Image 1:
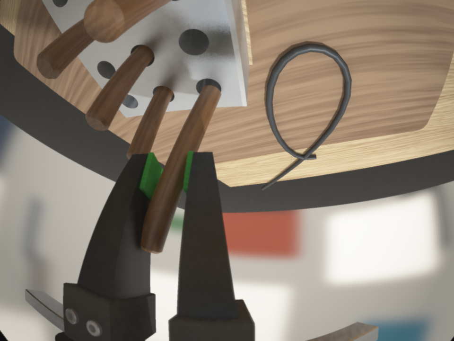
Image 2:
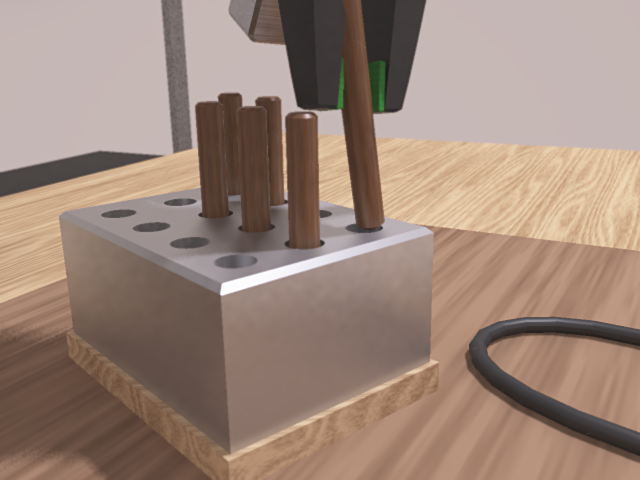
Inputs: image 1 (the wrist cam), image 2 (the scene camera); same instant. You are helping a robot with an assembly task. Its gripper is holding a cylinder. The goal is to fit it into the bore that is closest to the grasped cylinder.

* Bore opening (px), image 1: [208, 88]
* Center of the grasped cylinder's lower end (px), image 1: [212, 91]
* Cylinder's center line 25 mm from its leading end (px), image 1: [191, 134]
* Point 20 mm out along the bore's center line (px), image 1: [199, 120]
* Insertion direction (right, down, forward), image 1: [0.10, -0.89, 0.43]
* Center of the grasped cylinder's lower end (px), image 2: [370, 225]
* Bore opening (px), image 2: [364, 227]
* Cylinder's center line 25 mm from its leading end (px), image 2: [361, 149]
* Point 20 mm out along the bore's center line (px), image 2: [364, 165]
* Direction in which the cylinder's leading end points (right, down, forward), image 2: [0.14, 0.90, 0.41]
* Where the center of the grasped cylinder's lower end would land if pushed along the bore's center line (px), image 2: [370, 227]
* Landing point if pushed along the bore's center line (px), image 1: [212, 90]
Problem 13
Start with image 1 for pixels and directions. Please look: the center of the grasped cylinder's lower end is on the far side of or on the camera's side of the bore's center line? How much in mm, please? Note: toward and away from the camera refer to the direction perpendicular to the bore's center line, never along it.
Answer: 0 mm
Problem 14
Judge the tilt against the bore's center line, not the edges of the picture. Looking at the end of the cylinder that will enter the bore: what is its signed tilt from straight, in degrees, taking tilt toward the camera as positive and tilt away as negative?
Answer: 6°
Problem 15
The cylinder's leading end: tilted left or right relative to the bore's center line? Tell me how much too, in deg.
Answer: Right, 9°
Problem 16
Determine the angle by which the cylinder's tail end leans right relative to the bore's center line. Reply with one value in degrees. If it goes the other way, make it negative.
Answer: -9
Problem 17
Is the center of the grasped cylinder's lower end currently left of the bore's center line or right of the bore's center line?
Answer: Right
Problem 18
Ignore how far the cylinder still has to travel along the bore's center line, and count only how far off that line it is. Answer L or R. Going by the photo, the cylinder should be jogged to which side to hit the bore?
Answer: L
